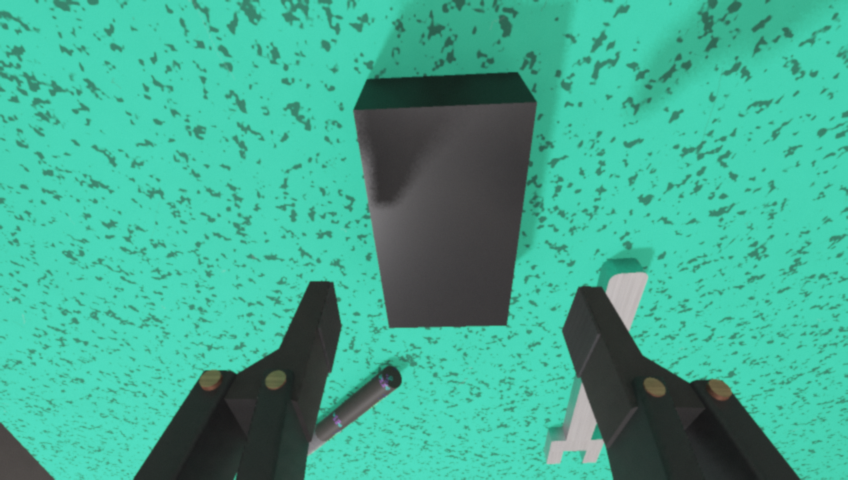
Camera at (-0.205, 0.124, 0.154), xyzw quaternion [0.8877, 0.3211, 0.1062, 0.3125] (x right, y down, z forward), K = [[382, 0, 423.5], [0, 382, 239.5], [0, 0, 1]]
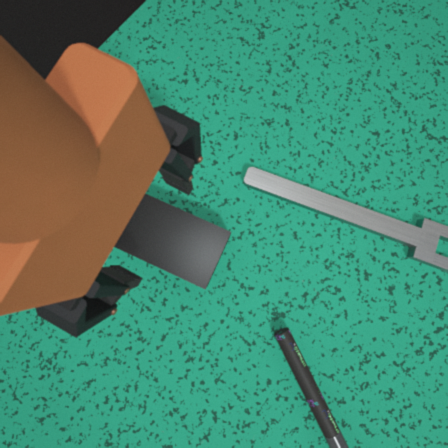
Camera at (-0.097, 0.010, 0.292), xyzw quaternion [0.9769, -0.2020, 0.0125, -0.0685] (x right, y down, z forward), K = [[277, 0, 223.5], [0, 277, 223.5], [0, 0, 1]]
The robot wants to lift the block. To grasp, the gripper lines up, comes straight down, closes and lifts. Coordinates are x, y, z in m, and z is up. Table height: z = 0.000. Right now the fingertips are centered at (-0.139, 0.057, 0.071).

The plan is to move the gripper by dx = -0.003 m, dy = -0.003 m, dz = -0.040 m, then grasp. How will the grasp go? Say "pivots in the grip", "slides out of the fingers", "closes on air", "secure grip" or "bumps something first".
secure grip
